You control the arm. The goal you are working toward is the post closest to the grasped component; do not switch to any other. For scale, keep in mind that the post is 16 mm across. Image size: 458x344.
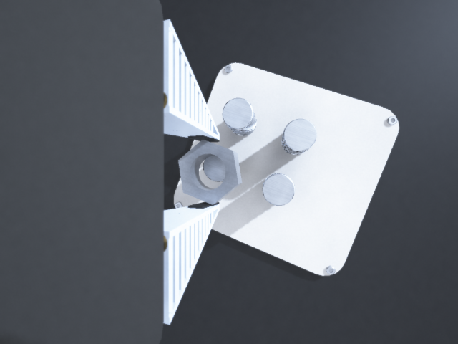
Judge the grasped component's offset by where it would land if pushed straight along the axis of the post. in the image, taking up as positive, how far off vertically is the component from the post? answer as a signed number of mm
-3 mm
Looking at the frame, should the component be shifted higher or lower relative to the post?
Higher
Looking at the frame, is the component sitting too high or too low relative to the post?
Too low
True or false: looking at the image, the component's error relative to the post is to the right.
False
